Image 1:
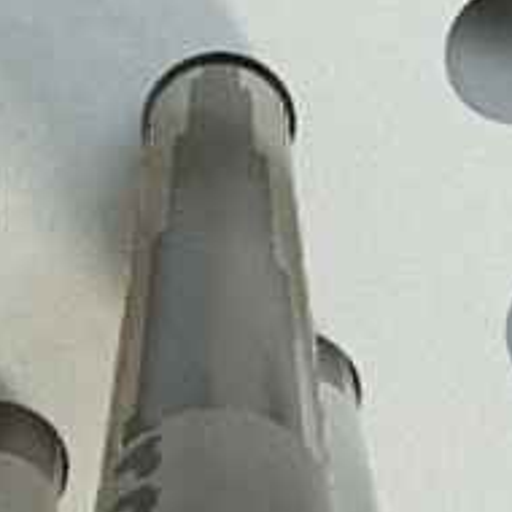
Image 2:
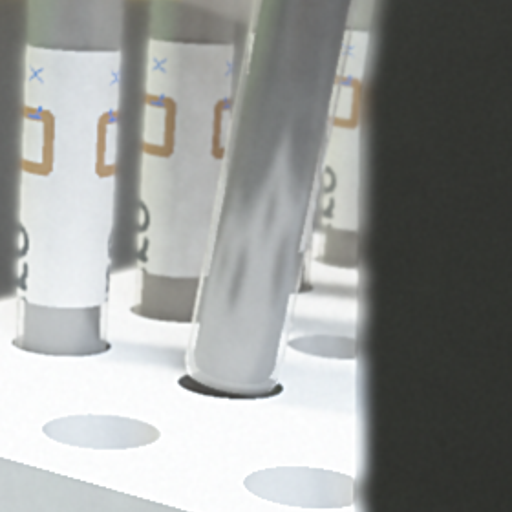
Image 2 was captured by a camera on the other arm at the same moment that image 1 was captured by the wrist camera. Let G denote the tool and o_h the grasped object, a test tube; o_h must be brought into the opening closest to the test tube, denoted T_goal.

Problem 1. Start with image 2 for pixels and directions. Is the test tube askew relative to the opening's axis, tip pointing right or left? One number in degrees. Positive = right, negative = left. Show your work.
Tip at (230, 377)
30 mm back along its center line: (290, 77)
If it were straight, that would be at (252, 69)
The difference has a component of 38.6 px right
At about 10.75 px/mm, that's 38.6 / 10.75 = 3.6 mm
Its rear end leans asin(3.6 / 30) = 7° that way, so its tip points left
So: -7
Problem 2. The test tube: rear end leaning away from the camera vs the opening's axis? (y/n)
No
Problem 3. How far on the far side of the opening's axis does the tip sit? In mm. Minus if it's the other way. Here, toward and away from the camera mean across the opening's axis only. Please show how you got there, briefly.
Image 2: tip at (230, 377), opening at (230, 385)
Image 1: tip at (218, 129), opening at (218, 124)
Let g be the gap along the axis, d the offset away from image 2's camera, and s the offset to the right in image 2
s ≈ 0.0 mm
In image 2 it looks 0.7 mm out along the axis: 0.96 g + 0.27 d = 0.7
In image 1 it looks 0.0 mm across the axis (right is positive): -0.77 d - 0.64 s = 0.0
Solving: g = 0.7 mm, d = 0.0 mm
So: 0.0
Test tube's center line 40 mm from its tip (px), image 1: (216, 398)
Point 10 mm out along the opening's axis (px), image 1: (225, 192)
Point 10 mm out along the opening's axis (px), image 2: (237, 285)
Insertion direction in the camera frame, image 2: [-0.06, 0.96, 0.27]
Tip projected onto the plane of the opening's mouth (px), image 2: (230, 384)
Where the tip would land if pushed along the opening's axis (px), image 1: (218, 125)
